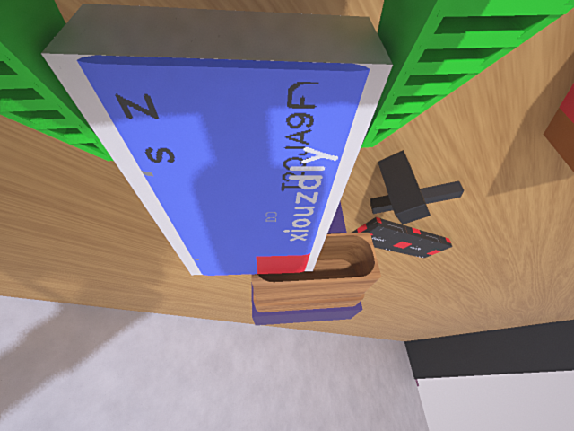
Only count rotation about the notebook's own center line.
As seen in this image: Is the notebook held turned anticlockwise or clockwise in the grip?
Clockwise
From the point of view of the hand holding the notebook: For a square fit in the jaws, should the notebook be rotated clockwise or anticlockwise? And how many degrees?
2° anticlockwise
